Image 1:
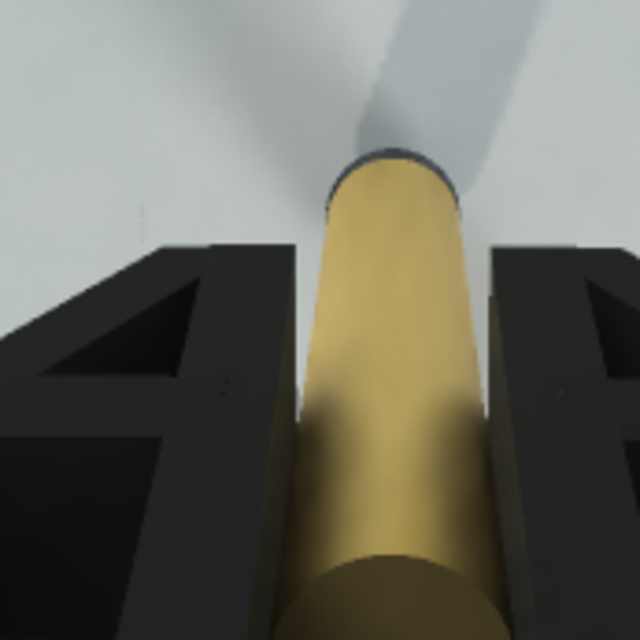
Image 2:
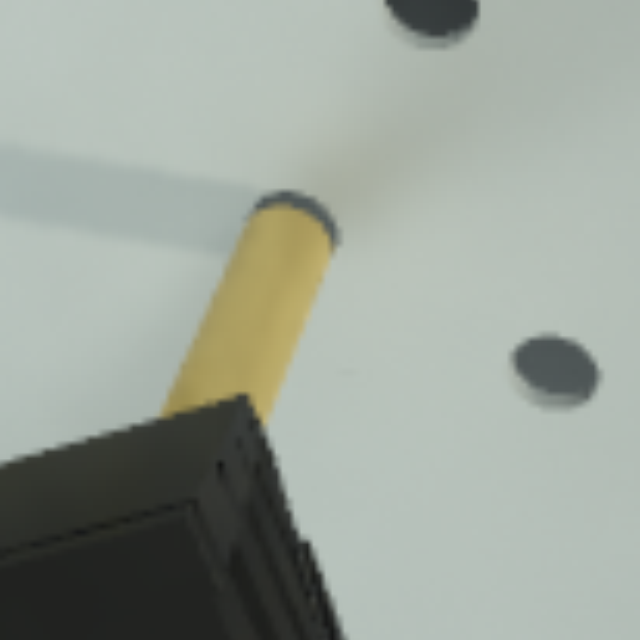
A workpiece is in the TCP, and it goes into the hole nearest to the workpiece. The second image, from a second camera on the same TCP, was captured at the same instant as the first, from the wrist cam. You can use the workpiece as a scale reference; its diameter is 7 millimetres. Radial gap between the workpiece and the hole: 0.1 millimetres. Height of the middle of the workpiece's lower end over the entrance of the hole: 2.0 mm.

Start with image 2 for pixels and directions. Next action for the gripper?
It's lined up and straight, so guide it straight in.

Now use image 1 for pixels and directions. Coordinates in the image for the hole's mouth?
(393, 216)

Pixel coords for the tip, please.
(393, 224)

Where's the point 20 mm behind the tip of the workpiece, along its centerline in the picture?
(392, 334)

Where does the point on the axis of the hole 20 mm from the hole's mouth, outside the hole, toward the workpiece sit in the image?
(393, 309)

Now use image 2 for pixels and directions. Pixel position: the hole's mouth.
(292, 231)

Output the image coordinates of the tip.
(286, 245)

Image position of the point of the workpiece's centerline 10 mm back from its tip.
(254, 321)

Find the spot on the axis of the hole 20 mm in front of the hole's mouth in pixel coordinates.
(219, 388)

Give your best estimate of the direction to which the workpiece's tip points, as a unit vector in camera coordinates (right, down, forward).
[0.34, -0.53, 0.78]

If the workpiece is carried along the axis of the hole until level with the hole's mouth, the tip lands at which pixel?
(292, 231)

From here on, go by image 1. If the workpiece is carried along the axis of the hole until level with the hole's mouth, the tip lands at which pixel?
(393, 217)

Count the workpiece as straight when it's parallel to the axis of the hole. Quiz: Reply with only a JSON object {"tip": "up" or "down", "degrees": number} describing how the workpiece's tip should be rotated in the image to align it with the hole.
{"tip": "down", "degrees": 1.5}

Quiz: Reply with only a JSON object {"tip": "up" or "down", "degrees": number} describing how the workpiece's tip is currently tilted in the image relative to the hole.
{"tip": "up", "degrees": 1.5}
